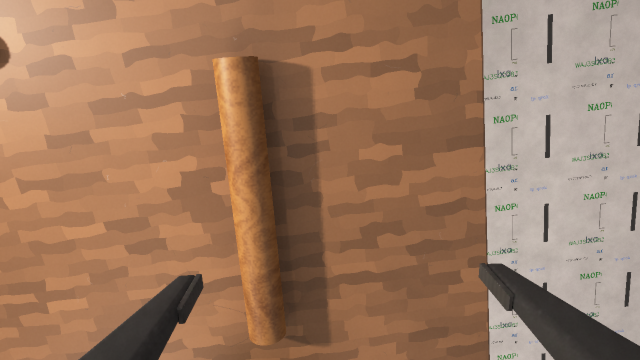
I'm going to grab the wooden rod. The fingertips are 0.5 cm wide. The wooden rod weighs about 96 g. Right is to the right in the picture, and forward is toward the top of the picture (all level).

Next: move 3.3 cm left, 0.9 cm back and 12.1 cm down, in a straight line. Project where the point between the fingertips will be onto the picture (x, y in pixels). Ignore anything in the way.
(275, 193)

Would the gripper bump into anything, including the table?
No
